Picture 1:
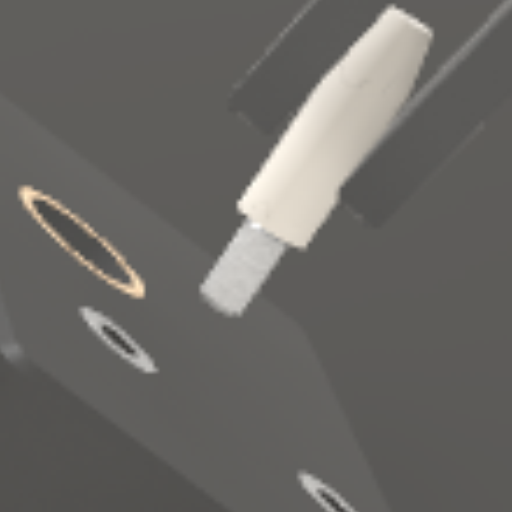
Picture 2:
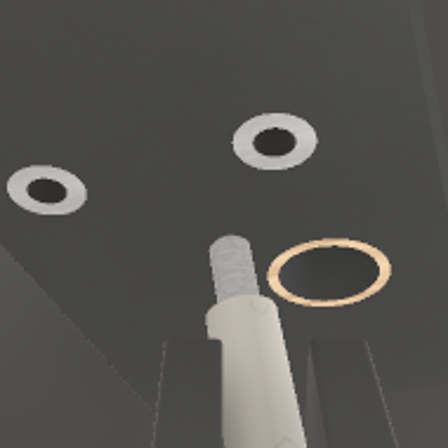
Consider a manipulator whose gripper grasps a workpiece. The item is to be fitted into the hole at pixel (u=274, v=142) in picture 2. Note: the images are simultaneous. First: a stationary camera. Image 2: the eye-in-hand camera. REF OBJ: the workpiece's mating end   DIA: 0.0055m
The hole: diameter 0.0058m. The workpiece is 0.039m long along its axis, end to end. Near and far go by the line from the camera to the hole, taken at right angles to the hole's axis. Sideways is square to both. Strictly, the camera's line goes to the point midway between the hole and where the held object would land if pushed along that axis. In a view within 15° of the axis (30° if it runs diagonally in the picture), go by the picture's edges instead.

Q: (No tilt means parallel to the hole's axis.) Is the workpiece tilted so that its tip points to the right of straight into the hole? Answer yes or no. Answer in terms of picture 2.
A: no
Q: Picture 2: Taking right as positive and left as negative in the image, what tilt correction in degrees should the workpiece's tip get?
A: 8°
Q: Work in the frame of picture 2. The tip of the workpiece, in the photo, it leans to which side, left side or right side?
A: left
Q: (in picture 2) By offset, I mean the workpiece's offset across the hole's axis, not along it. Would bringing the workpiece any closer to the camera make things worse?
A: No
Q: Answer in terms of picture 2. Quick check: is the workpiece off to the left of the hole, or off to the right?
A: It's off to the left.
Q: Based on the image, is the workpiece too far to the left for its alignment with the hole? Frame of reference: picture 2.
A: Yes
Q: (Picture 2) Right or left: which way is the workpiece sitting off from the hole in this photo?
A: left
